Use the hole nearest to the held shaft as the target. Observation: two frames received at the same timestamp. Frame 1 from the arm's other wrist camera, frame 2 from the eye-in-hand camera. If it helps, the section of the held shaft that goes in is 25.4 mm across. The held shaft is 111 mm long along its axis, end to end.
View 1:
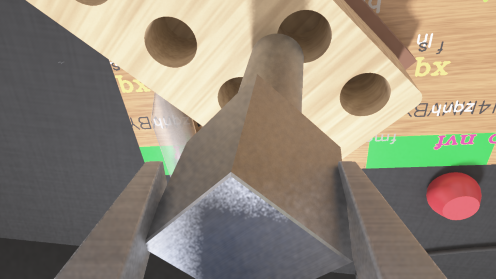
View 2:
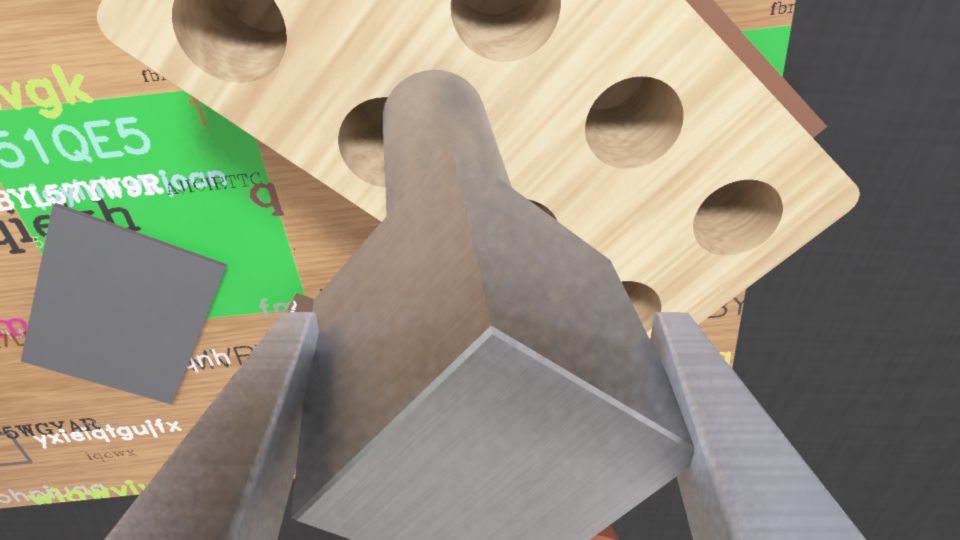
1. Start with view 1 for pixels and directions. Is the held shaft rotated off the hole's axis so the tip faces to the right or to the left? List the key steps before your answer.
Tip at [277, 57]
50 mm back along its center line: [267, 113]
If it were straight, that would be at [278, 113]
The difference has a component of 11.2 px to the left
At about 2.7 px/mm, that's 11.2 / 2.7 = 4.1 mm
Its tail end leans asin(4.1 / 50) = 5° that way, so its tip points to the right
Final answer: Right
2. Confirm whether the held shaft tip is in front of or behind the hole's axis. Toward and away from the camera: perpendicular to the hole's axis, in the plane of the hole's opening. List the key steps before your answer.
View 1: tip at [277, 57], hole at [304, 37]
View 2: tip at [433, 116], hole at [388, 144]
Let g be the gap along the axis, d the offset away from view 1's camera, and s the offset to the right in view 1
s ≈ -13.5 mm
In view 1 it looks 6.3 mm out along the axis: 0.36 g + 0.93 d + 0.1 s = 6.3
In view 2 it looks -8.5 mm out along the axis: 0.44 g - 0.84 d + 0.32 s = -8.5
Solving: g = 3.6 mm, d = 6.8 mm
Final answer: Behind
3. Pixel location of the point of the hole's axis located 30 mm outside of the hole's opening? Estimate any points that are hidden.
[309, 64]
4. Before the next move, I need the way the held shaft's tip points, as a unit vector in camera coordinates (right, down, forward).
[0.14, -0.60, 0.79]
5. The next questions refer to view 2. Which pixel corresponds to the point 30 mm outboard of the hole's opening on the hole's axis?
[380, 203]
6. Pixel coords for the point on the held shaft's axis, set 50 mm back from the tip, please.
[453, 221]
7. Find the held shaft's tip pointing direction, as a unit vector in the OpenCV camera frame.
[-0.14, -0.58, 0.80]
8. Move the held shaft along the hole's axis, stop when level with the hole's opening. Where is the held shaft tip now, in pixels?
[433, 111]
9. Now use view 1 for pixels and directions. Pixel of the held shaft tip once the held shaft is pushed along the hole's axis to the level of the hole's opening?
[277, 54]
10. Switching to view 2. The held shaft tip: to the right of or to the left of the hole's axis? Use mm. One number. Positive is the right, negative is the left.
10.9
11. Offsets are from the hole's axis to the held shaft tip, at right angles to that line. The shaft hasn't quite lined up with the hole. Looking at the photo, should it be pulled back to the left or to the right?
It should be pulled back to the left.
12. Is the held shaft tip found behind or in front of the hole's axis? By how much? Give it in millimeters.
In front, 10.5 mm
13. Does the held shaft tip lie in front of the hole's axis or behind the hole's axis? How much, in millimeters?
In front, 10.5 mm
